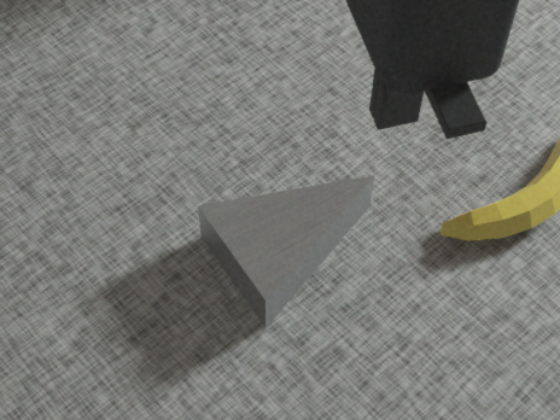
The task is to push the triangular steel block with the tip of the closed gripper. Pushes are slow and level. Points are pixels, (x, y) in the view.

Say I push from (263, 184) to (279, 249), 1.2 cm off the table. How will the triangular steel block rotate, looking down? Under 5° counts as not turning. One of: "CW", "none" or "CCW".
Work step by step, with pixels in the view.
In the view, it goes mostly down.
The center of mass is at (280, 241). Projected to the push's height, it's at (279, 246).
The push's line passes through the center of mass.
Pushing down, through the center of mass, slides it with almost no turn.
Answer: none
